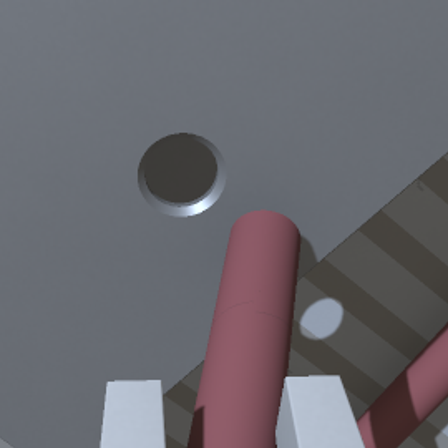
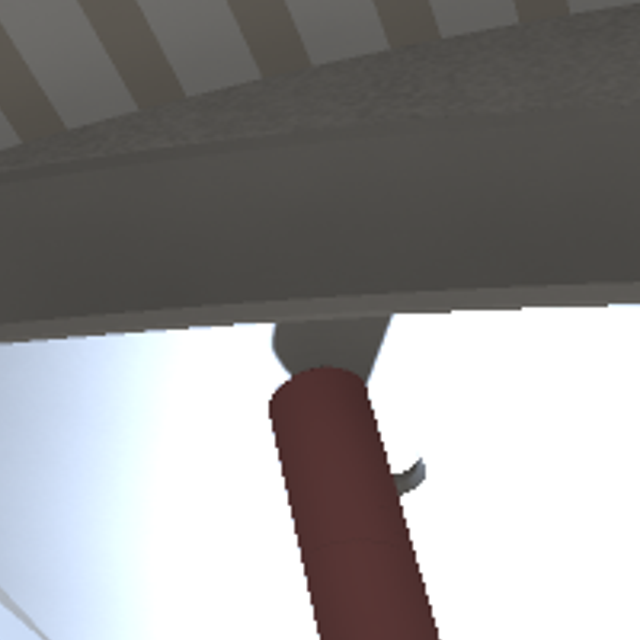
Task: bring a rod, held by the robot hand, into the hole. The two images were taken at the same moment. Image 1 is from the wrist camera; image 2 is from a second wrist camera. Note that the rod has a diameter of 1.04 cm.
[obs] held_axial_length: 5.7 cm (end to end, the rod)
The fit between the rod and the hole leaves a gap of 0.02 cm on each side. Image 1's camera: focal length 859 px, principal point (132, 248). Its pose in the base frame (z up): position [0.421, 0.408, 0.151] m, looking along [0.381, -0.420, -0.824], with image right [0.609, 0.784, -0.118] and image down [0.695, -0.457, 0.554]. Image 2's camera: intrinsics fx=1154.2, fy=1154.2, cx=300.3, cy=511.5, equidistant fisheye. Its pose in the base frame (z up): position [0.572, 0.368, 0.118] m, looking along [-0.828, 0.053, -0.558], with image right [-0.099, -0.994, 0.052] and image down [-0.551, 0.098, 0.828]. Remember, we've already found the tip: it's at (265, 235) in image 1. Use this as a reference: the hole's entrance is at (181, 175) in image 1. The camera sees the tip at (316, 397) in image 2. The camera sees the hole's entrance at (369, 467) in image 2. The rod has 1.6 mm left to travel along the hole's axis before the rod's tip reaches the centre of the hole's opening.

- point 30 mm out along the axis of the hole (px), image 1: (200, 270)
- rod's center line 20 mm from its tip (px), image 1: (251, 329)
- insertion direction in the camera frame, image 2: [0.14, -0.85, 0.51]
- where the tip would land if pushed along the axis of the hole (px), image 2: (318, 384)
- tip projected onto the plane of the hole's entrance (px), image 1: (264, 231)

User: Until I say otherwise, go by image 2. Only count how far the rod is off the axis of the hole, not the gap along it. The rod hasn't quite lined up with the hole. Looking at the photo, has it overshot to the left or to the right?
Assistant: It has overshot to the left.

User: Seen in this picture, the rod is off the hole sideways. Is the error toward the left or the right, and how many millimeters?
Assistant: Toward the left, 6.7 mm

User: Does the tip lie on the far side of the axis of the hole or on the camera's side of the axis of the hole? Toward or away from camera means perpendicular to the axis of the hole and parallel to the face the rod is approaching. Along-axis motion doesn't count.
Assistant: camera's side

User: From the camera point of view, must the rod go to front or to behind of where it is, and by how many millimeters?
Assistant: To behind, 13.9 mm

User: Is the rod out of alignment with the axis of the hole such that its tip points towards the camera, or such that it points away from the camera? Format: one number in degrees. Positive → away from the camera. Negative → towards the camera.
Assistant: 6

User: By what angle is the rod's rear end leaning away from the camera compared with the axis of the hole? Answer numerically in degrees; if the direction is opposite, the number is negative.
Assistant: -6

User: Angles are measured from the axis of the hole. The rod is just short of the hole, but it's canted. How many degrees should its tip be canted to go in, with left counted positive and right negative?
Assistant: -18°
